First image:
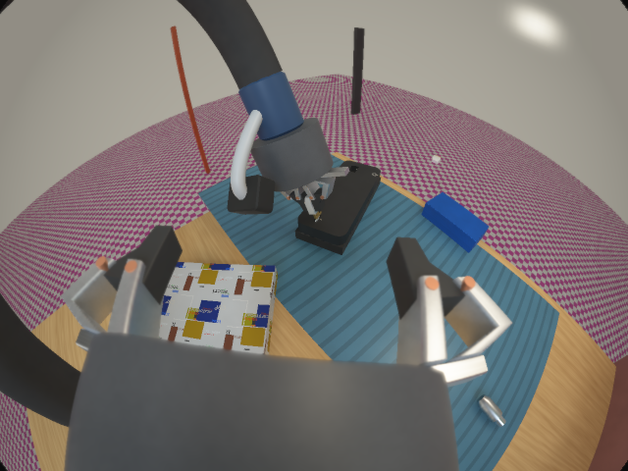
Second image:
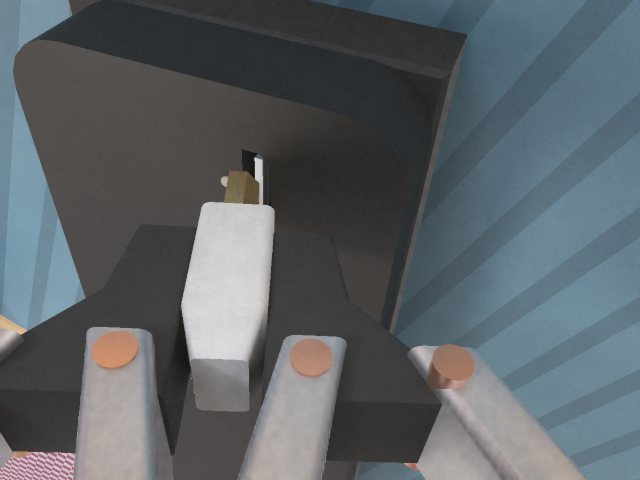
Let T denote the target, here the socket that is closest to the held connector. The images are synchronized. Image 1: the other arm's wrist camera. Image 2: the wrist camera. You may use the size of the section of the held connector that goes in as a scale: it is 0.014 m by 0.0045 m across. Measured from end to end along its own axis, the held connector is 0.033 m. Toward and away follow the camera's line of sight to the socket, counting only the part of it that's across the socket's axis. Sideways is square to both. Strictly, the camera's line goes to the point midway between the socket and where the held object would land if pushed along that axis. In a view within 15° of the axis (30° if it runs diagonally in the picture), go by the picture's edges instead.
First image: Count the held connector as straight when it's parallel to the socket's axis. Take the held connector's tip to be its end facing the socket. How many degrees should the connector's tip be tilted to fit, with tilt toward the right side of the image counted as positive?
-18°

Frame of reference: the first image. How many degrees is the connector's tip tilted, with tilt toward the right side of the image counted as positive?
18°

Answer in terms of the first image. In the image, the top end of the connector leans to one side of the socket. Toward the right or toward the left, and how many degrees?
Toward the left, 18°

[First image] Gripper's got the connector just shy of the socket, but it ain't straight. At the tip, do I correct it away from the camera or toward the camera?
Away

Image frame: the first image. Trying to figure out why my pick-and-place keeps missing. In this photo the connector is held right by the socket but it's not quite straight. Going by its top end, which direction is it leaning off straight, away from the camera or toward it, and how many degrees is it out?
Away from the camera, 10°

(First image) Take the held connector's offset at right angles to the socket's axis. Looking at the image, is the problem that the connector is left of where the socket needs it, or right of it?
It's right of it.

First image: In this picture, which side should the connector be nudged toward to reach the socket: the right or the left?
It should be nudged toward the left.
